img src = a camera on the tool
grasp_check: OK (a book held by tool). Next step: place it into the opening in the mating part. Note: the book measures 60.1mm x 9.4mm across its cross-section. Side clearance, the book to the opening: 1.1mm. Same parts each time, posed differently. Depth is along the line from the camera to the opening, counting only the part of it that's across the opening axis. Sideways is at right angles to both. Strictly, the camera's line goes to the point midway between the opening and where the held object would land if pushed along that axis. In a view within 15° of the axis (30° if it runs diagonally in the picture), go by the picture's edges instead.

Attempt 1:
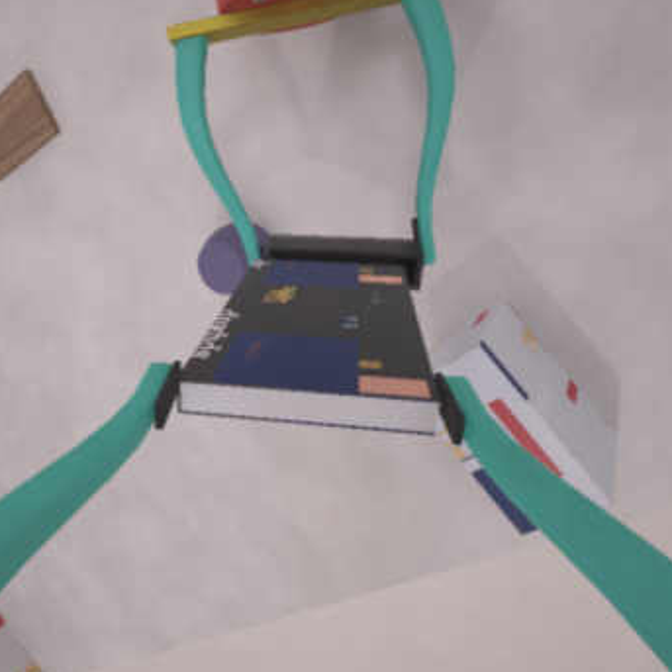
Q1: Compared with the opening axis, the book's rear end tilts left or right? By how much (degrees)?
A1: 5° left

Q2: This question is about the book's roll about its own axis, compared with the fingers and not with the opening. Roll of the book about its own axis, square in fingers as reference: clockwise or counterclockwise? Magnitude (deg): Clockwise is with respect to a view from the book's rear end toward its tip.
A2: 1° counterclockwise

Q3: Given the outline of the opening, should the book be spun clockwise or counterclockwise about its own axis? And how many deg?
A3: 1° clockwise

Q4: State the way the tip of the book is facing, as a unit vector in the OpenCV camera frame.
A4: [0.15, -0.34, 0.93]

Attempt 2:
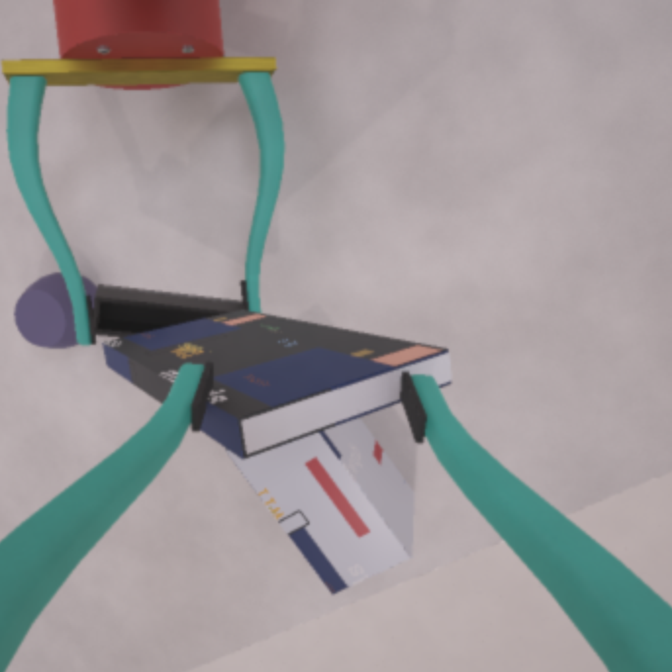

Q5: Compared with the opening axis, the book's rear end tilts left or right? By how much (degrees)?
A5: 17° right

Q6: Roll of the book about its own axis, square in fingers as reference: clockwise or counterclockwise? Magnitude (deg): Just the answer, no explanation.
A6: 12° counterclockwise

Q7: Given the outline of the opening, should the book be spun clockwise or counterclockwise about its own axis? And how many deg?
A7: 16° clockwise

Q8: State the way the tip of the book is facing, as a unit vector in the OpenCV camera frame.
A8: [-0.47, -0.10, 0.87]

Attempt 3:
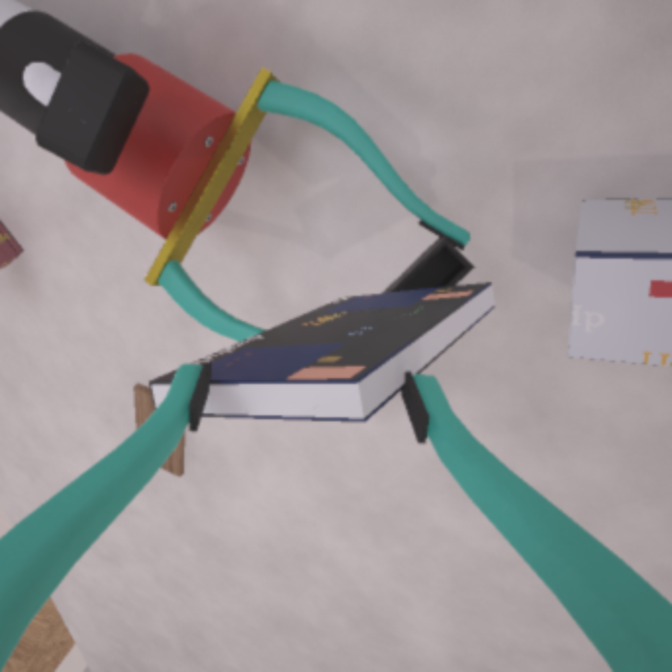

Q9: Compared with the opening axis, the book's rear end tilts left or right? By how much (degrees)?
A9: 21° left

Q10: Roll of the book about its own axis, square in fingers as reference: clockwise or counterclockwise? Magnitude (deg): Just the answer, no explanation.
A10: 15° counterclockwise

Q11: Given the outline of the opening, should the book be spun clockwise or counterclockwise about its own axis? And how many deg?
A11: 36° counterclockwise

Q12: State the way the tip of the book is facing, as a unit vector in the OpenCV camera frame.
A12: [0.55, -0.22, 0.80]

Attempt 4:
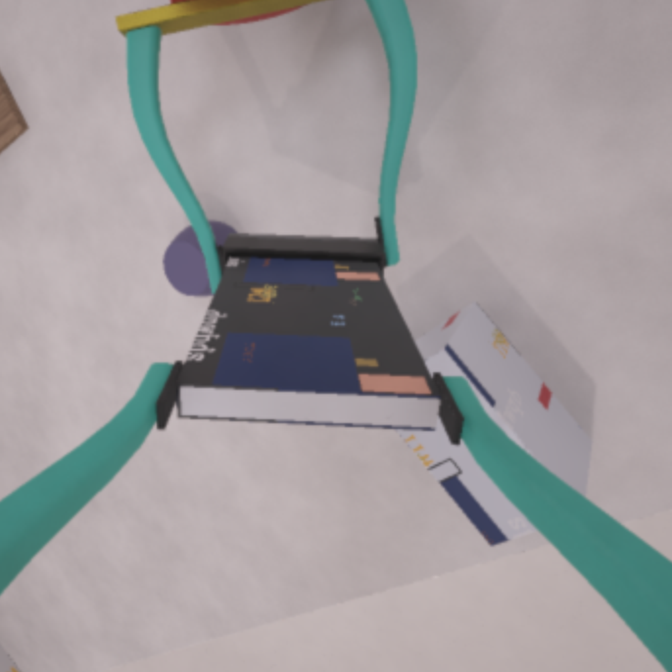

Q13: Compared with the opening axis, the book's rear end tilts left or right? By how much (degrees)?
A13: 0°

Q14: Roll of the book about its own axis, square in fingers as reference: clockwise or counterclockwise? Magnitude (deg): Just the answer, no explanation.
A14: 0°

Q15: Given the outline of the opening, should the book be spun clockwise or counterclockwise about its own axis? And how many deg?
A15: 0°

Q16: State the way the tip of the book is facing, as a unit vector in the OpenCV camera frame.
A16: [0.06, -0.35, 0.93]

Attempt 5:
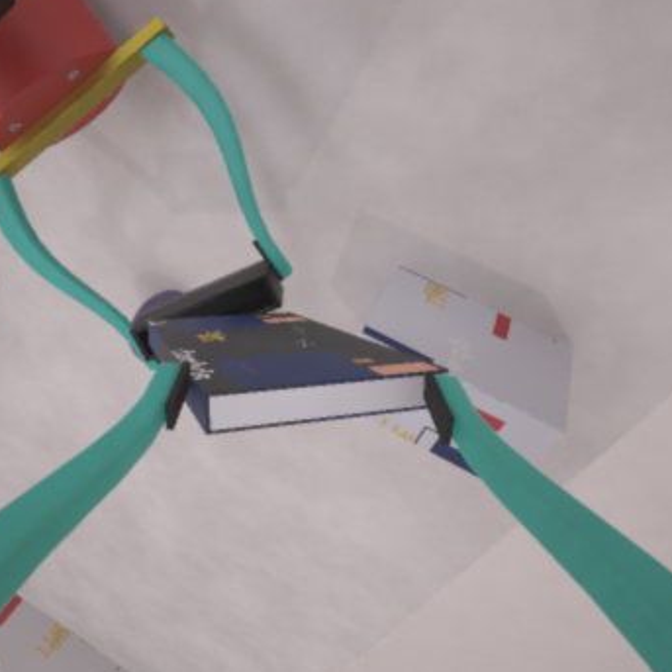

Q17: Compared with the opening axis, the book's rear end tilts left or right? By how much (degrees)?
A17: 14° right

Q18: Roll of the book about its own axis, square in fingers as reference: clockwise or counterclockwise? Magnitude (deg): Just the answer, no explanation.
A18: 3° counterclockwise

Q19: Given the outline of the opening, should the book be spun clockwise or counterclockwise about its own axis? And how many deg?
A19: 25° counterclockwise

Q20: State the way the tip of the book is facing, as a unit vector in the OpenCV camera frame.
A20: [-0.29, -0.13, 0.95]
